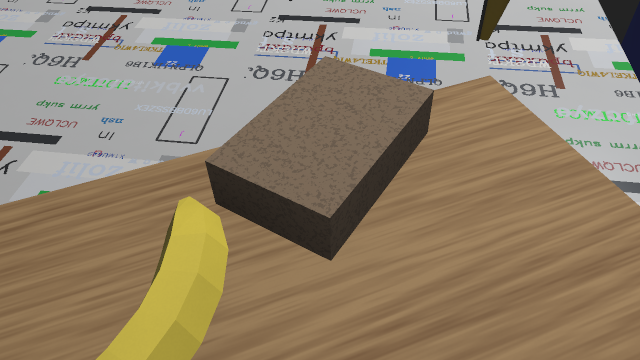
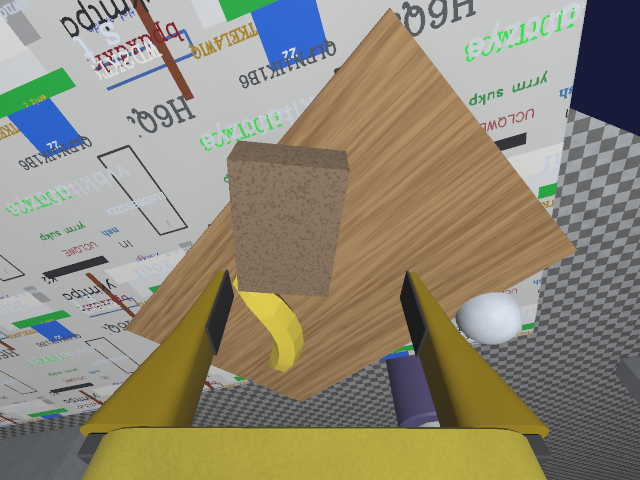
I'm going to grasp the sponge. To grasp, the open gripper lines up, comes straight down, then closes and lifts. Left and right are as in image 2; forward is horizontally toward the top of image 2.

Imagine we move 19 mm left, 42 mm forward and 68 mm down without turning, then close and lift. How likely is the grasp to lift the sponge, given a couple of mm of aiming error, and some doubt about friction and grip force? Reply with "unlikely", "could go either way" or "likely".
unlikely

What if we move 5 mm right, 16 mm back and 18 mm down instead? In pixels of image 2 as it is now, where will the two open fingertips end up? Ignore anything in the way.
(253, 280) and (400, 281)
